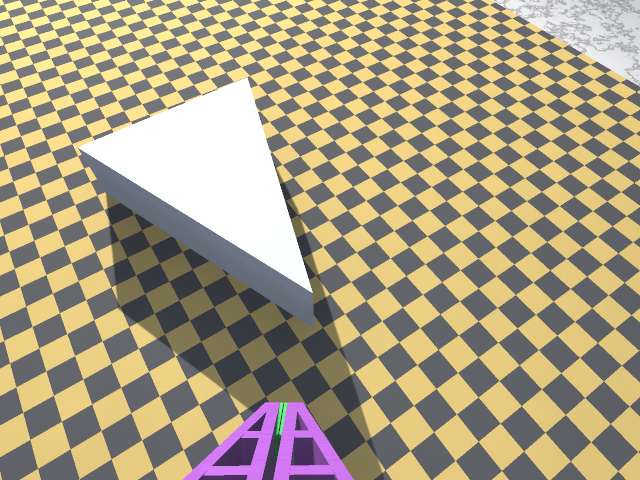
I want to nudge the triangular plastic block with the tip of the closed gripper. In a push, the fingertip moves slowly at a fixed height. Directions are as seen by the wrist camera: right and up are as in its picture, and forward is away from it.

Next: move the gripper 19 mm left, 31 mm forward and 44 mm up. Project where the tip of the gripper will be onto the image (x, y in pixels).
(238, 253)

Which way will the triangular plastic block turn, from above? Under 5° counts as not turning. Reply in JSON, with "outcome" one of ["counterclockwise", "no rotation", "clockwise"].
{"outcome": "counterclockwise"}
